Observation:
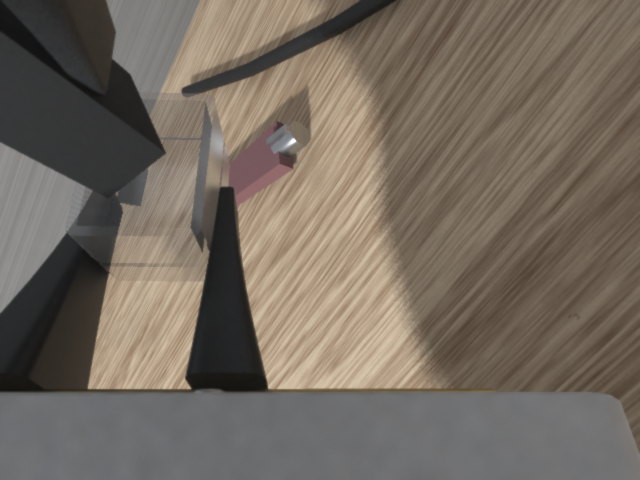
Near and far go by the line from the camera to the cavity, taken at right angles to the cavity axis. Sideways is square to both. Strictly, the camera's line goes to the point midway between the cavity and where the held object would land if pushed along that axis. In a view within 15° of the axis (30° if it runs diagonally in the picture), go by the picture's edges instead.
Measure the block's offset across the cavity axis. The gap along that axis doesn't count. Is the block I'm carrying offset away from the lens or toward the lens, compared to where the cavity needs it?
It's offset toward the lens.
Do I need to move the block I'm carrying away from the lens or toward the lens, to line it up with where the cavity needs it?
I need to move it away from the lens.
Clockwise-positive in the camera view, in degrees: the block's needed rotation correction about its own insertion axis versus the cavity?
28°
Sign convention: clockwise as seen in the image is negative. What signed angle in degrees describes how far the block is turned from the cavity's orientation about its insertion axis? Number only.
28
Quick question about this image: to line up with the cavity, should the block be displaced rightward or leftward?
It should be displaced rightward.
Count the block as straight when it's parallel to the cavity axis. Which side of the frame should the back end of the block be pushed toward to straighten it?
Right
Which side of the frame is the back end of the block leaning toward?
Left
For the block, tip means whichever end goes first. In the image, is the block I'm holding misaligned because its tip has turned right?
Yes
